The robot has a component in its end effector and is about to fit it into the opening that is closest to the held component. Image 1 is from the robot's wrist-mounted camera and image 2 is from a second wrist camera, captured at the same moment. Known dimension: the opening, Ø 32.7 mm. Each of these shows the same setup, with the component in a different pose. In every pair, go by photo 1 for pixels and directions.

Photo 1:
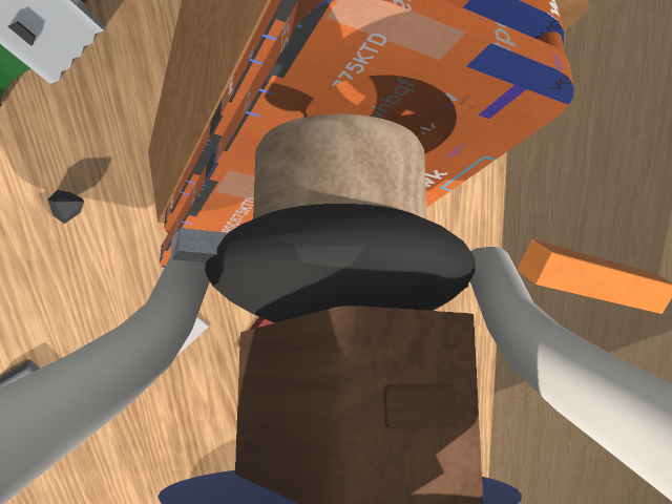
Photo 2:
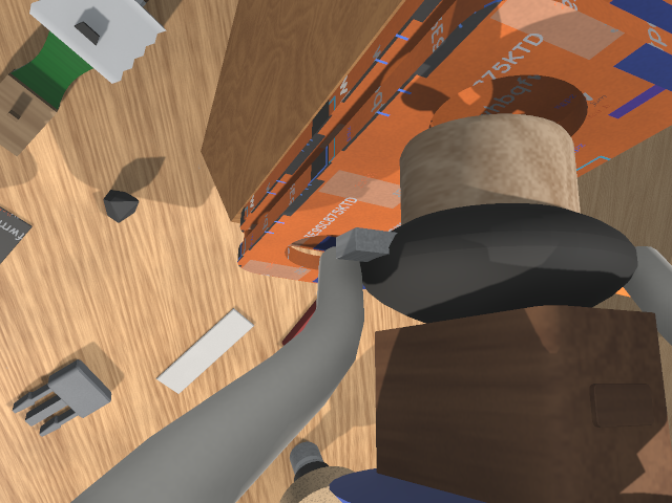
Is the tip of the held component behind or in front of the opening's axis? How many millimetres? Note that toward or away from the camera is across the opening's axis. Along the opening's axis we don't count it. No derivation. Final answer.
in front, 10.9 mm
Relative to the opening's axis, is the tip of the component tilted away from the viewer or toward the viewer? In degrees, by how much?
toward, 9°
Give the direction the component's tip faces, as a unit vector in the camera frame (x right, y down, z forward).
[0.00, -0.98, 0.22]
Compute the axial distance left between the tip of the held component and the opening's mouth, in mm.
12.8 mm

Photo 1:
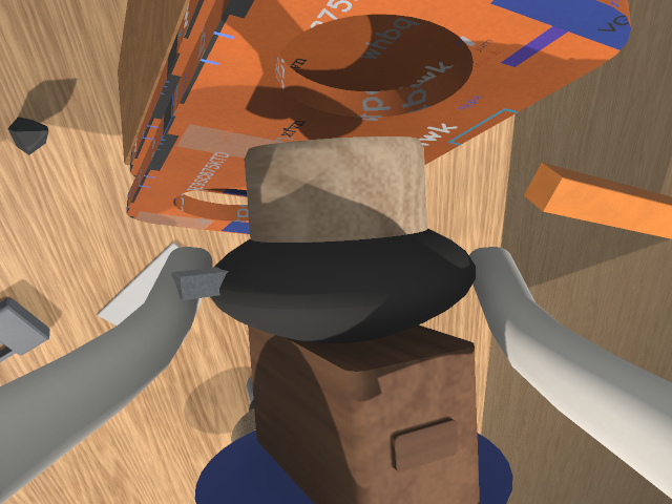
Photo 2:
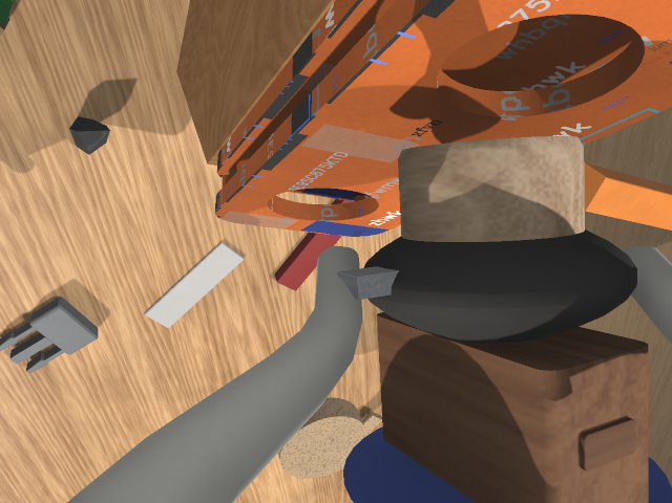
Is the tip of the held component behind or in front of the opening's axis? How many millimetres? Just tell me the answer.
behind, 7.7 mm
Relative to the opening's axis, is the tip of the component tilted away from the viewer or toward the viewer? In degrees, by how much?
toward, 19°
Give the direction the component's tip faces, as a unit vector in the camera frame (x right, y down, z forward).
[-0.06, -0.99, -0.11]
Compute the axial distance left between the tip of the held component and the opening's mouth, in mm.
9.4 mm

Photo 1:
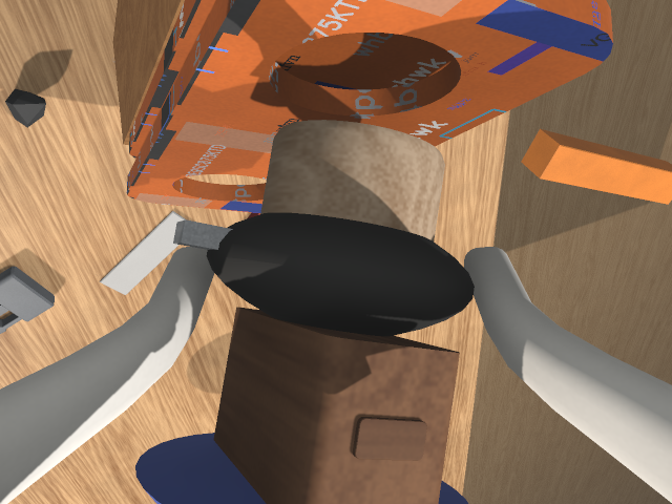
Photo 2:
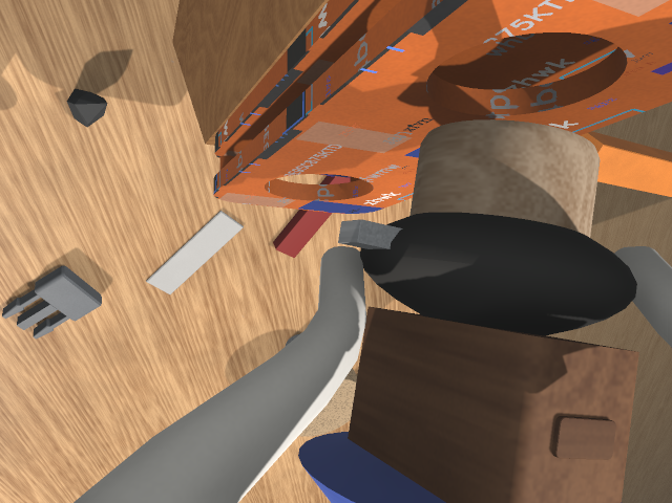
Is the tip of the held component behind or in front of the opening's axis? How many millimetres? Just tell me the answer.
behind, 8.0 mm
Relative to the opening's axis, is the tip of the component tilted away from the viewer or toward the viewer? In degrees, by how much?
toward, 3°
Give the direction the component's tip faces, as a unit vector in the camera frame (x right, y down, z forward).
[0.16, -0.98, 0.08]
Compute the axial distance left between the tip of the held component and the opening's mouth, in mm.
9.3 mm

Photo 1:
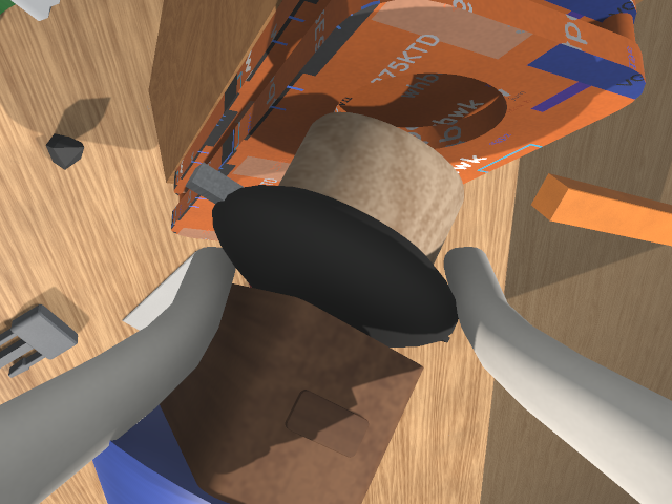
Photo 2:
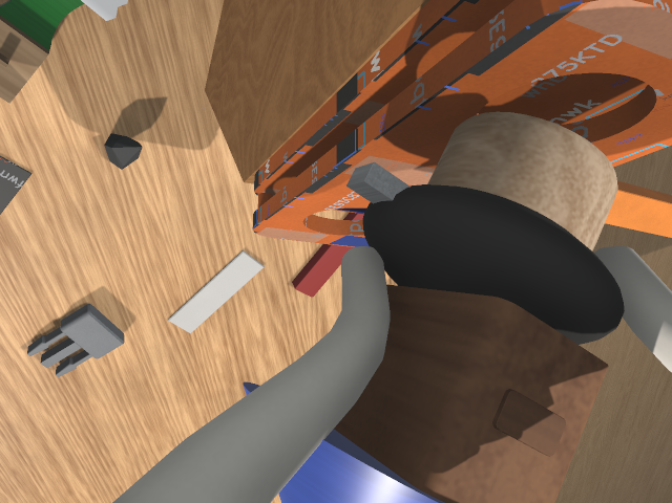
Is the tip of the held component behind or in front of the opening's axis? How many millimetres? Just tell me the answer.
in front, 0.8 mm
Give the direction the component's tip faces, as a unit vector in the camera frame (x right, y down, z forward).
[0.45, -0.87, 0.19]
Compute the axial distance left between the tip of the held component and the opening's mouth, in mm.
8.8 mm

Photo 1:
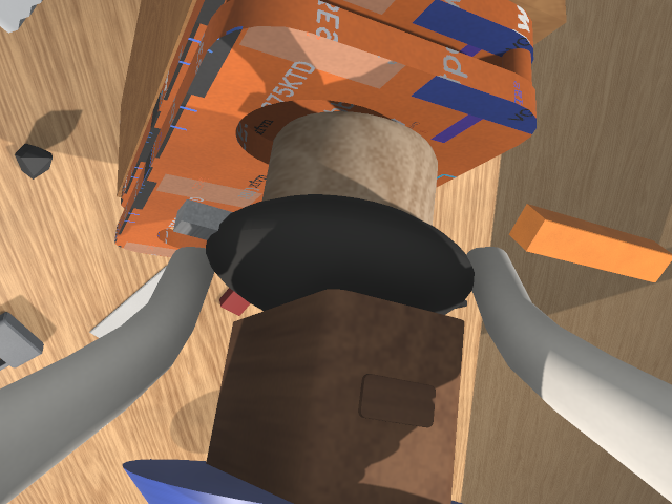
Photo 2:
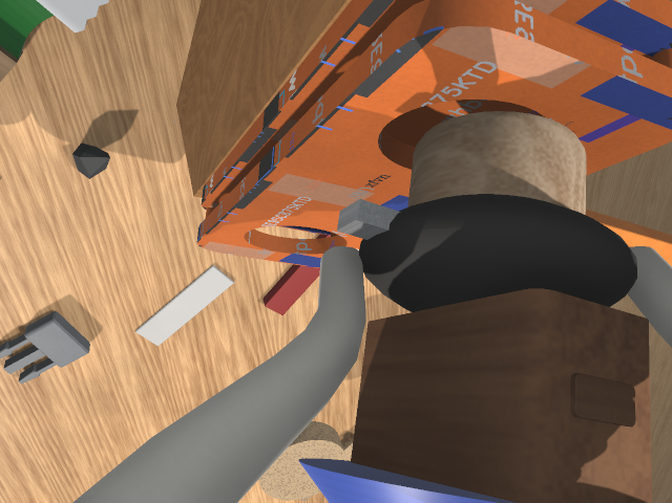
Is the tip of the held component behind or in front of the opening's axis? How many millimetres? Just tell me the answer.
behind, 0.4 mm
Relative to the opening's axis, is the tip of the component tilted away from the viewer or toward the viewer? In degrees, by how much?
away, 2°
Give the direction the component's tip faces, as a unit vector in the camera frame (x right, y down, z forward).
[0.14, -0.95, 0.29]
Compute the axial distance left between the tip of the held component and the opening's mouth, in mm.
1.6 mm

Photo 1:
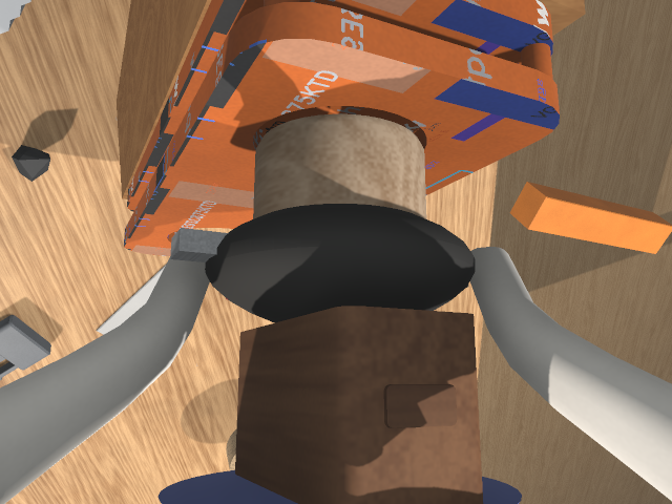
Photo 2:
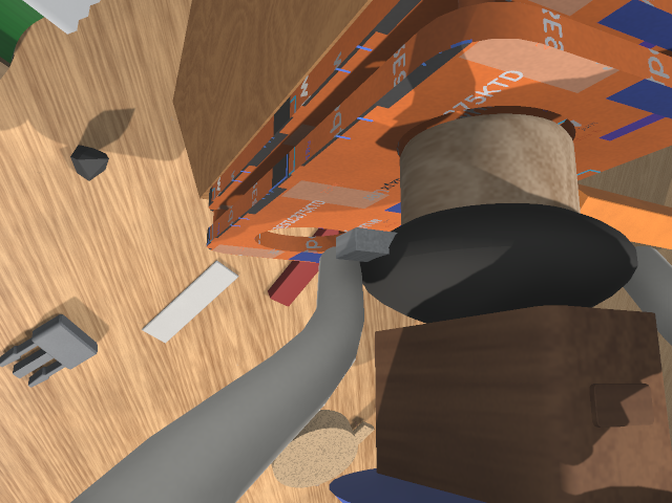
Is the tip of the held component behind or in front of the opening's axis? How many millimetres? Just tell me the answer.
0.0 mm
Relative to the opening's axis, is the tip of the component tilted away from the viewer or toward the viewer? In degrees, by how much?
0°
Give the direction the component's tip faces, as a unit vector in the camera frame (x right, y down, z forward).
[0.00, -0.98, 0.22]
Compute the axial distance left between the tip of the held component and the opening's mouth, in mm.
0.8 mm
